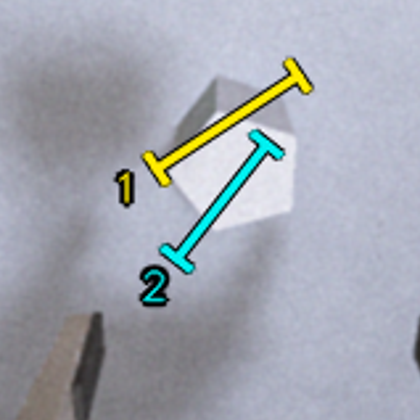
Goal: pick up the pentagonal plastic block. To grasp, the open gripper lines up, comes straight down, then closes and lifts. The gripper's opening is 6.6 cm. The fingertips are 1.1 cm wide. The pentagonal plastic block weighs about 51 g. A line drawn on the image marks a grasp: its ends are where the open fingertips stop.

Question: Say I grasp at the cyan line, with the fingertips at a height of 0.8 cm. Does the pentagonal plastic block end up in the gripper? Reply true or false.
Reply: false
